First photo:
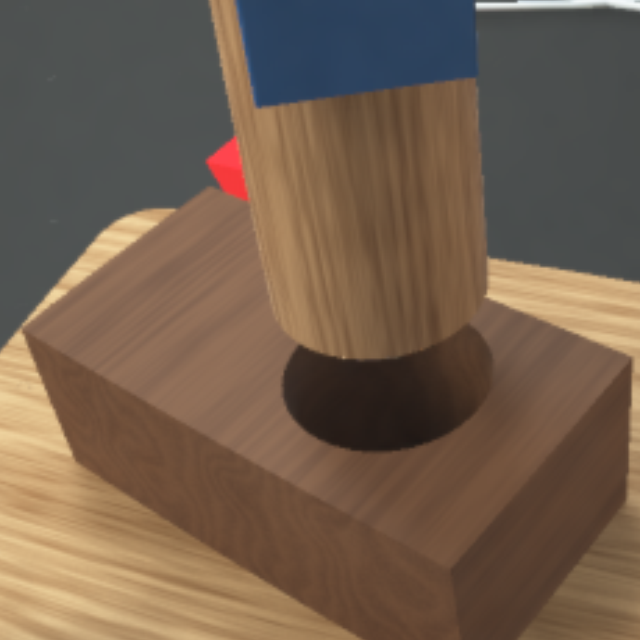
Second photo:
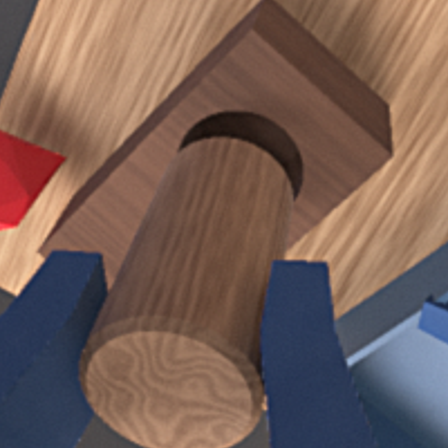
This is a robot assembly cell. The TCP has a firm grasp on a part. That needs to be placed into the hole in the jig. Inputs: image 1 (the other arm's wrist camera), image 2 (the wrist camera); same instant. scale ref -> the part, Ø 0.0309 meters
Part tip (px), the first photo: (380, 294)
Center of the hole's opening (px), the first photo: (387, 373)
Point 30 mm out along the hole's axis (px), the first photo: (363, 209)
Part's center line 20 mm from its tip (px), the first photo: (364, 177)
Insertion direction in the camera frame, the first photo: [0.02, 0.73, 0.68]
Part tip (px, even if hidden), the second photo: (227, 194)
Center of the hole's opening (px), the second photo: (239, 169)
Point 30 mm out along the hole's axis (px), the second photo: (221, 231)
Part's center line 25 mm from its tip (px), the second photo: (210, 251)
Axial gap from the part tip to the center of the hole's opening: 14.5 mm
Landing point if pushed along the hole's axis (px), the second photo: (235, 166)
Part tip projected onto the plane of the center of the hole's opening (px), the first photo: (391, 368)
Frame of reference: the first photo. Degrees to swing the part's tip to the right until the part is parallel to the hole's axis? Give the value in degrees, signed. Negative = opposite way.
0
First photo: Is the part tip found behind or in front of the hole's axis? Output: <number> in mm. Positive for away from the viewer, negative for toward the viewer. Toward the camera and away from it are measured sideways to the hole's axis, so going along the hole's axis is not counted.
0.8
